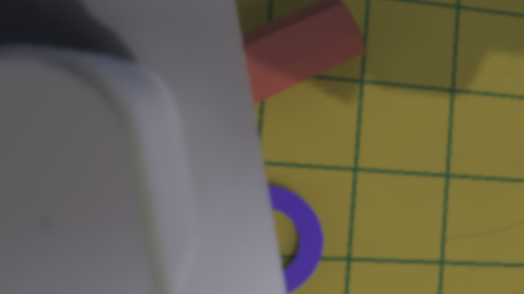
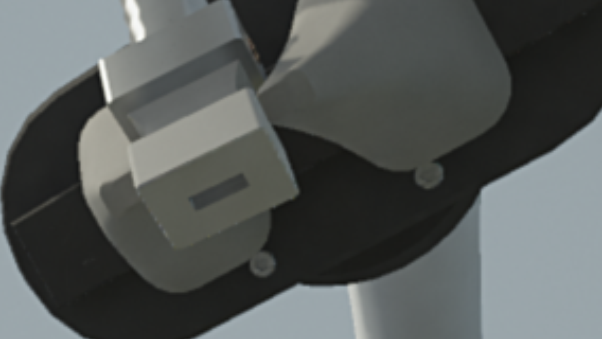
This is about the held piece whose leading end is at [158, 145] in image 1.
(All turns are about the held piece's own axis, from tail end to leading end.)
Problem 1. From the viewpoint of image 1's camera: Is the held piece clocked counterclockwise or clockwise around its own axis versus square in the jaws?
counterclockwise
